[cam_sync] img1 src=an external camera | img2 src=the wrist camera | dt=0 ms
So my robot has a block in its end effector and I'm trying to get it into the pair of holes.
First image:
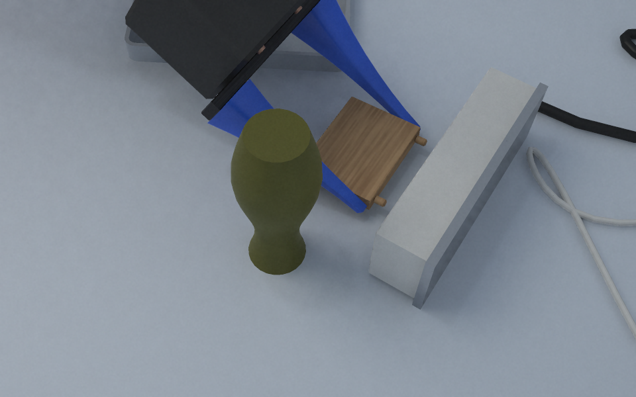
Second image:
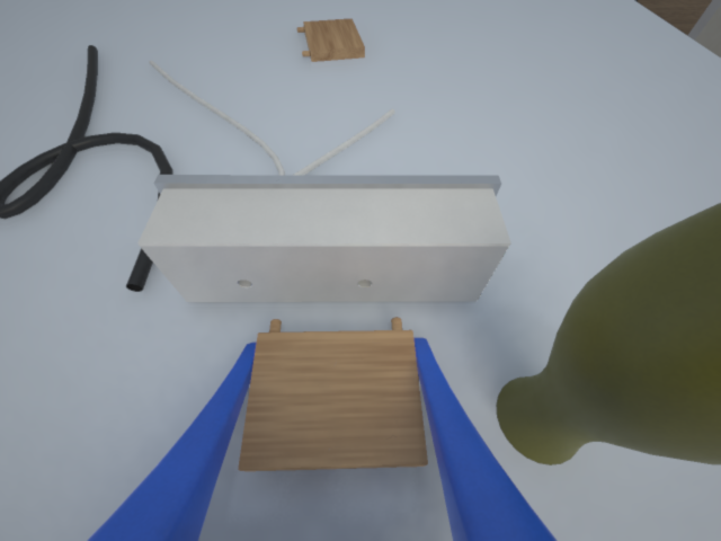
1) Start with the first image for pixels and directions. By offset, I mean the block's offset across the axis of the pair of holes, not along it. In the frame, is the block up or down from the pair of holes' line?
It's down from the line in the frame.
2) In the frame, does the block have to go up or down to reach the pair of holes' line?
It has to go up in the frame.
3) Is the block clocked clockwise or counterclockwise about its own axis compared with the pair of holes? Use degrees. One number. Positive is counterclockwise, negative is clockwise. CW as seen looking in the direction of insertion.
-1
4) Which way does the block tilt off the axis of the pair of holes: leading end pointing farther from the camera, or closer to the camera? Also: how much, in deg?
1° closer
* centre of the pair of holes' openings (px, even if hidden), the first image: (438, 158)
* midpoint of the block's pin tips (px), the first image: (406, 172)
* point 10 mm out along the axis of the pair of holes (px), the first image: (421, 150)
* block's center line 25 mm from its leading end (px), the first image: (365, 153)
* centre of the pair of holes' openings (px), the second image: (305, 283)
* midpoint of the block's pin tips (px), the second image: (336, 319)
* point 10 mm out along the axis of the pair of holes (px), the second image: (302, 306)
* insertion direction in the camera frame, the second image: [-0.01, -0.82, 0.57]
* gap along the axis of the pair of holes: 11.4 mm
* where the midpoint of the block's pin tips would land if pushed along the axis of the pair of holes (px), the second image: (337, 294)
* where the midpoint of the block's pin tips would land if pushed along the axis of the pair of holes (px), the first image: (425, 182)
